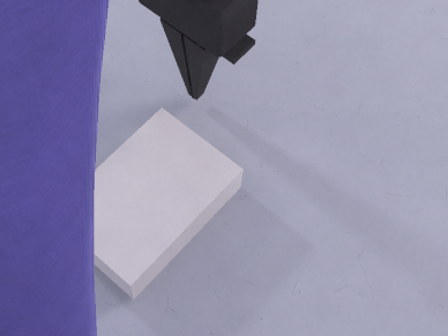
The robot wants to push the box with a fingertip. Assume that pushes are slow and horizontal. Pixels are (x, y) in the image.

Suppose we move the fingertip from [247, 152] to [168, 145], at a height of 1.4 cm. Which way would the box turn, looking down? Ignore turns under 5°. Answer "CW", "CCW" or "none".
CCW
